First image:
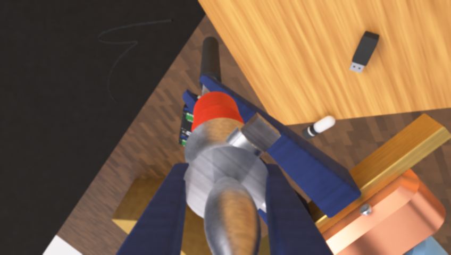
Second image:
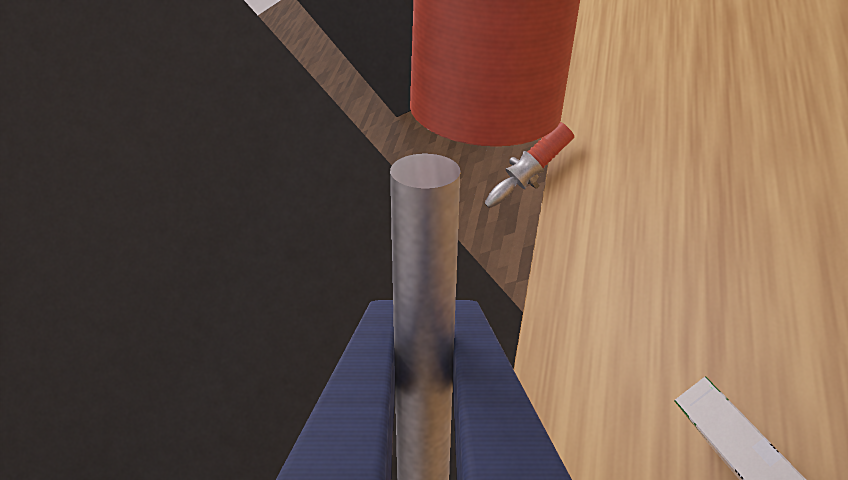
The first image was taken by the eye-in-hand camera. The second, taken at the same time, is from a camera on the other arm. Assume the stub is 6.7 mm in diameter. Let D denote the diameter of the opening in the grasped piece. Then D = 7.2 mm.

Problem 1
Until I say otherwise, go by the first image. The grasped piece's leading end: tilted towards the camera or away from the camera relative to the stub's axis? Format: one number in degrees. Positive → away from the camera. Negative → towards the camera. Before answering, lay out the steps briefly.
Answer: If it were straight, the grasped piece would be seen about 20° from end-on
It's seen about 20° from end-on
Its rear end leans 20 - 20 = 0°
Answer: 0

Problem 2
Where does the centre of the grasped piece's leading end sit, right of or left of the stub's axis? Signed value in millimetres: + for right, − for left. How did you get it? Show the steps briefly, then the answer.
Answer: Leading end at (215, 112), stub at (210, 125)
Gap along the axis ≈ 4.7 mm
Pushed straight on, it lands at (215, 107)
Its miss has a component of 5.7 px right
Scale that way ≈ 2.98 px/mm
Offset = 5.7 / 2.98 = 1.9 mm
Answer: +1.9

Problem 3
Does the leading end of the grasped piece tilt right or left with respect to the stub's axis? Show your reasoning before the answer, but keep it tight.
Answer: Leading end at (215, 112)
50 mm back along its center line: (227, 193)
If it were straight, that would be at (218, 195)
The difference has a component of 9.7 px right
At about 4.79 px/mm, that's 9.7 / 4.79 = 2.0 mm
Its rear end leans asin(2.0 / 50) = 2° that way, so its leading end points left
Answer: Left

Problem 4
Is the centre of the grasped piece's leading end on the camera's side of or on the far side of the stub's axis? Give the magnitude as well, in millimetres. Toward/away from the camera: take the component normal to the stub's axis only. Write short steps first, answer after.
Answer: The first image: leading end at (215, 112), stub at (210, 125)
The second image: leading end at (485, 111), stub at (425, 170)
Let g be the gap along the axis, d the offset away from the first image's camera, and s the offset to the right in the first image
s ≈ 1.9 mm
In the first image it looks -4.0 mm out along the axis: 0.38 g + 0.93 d - 0.02 s = -4.0
In the second image it looks 5.6 mm out along the axis: 0.87 g - 0.36 d - 0.34 s = 5.6
Solving: g = 4.6 mm, d = -6.2 mm
Answer: Camera's side, 6.2 mm
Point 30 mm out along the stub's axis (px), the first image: (209, 166)
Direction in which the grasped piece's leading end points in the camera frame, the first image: [-0.07, -0.37, 0.93]
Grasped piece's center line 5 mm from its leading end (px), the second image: (490, 61)
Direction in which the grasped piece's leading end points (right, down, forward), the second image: [-0.04, 0.81, 0.59]
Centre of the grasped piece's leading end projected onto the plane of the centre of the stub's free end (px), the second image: (482, 154)

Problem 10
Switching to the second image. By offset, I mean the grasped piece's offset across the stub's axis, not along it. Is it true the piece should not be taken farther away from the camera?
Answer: Yes

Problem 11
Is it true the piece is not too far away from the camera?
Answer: No
